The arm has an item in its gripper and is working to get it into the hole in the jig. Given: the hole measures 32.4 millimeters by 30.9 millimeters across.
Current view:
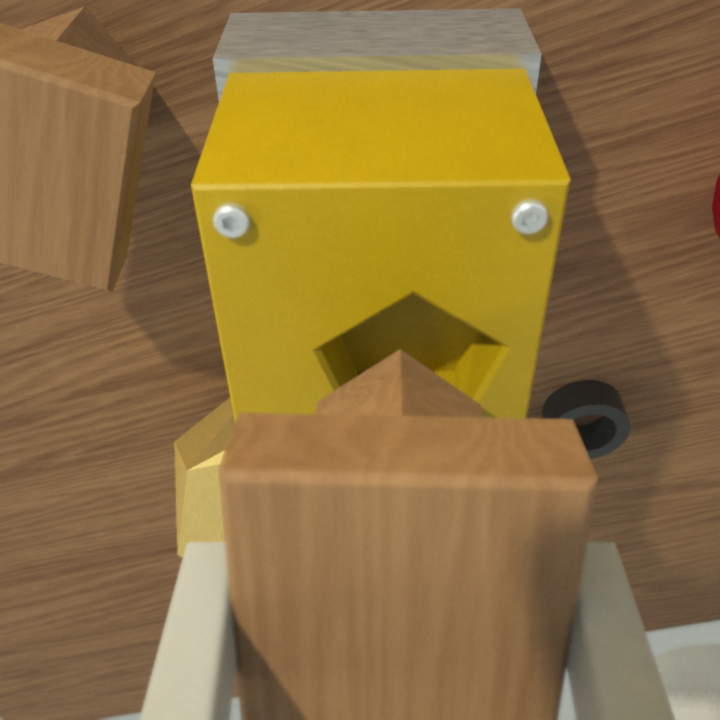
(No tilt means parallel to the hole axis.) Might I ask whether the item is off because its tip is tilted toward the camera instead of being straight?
No
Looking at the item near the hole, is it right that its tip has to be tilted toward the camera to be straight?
Yes
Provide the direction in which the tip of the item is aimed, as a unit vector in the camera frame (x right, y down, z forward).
[0.03, -0.43, 0.90]
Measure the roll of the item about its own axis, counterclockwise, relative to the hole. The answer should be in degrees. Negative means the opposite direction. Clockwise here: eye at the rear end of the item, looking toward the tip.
-0.9
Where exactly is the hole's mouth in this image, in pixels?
(410, 372)
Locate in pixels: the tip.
(398, 425)
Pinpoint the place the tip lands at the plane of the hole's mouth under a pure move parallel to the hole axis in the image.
(396, 392)
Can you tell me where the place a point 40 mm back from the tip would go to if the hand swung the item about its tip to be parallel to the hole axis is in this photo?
(407, 637)
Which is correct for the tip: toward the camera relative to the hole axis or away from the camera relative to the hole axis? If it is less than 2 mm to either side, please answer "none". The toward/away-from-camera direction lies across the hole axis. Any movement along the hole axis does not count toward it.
away
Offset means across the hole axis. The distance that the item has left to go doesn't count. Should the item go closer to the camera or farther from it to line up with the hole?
Closer
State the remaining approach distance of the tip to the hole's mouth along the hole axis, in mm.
8.5 mm
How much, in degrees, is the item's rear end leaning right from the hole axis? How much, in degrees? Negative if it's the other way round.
-0.6
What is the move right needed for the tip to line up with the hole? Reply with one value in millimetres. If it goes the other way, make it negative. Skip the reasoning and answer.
2.8
